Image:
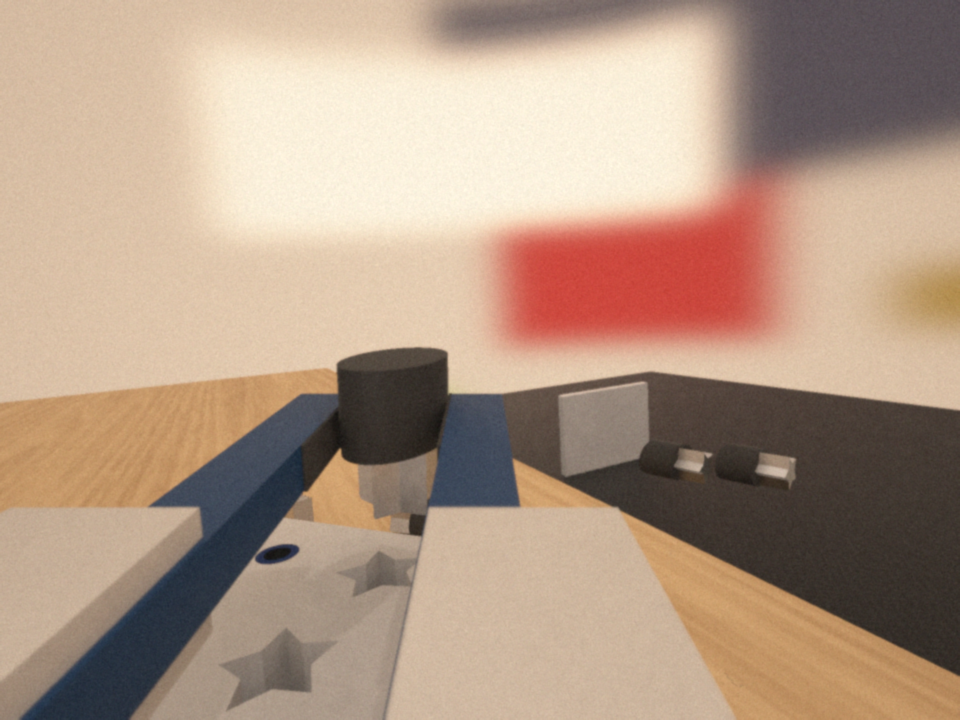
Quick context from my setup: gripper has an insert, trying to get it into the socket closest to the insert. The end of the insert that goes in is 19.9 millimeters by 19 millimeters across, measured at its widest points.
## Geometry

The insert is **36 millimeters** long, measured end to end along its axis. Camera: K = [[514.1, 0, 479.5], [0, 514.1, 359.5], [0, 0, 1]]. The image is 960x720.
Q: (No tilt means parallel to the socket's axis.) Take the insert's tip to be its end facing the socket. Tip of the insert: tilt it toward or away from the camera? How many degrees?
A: Toward, 5°
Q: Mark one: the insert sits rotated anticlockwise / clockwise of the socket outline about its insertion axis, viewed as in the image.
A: clockwise
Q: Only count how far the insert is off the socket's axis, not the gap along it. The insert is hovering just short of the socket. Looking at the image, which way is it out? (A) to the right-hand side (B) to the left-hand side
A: A
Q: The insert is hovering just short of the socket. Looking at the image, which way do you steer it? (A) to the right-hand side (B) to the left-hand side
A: B
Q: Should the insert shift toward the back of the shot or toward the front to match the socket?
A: Toward the front
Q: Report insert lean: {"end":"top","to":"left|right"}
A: {"end":"top","to":"right"}
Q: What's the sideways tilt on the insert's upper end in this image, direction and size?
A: Right, 2°
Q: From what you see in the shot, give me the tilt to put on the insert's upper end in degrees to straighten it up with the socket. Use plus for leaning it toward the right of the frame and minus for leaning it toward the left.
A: -2°
